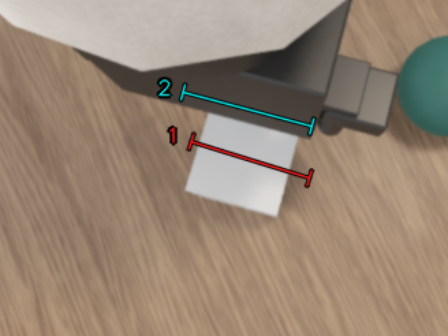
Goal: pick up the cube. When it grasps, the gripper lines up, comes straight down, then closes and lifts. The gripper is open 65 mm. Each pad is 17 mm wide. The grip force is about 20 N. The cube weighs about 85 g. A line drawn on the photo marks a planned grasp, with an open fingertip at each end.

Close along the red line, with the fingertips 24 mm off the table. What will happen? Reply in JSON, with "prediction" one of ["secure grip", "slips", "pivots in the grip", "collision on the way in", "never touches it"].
{"prediction": "secure grip"}
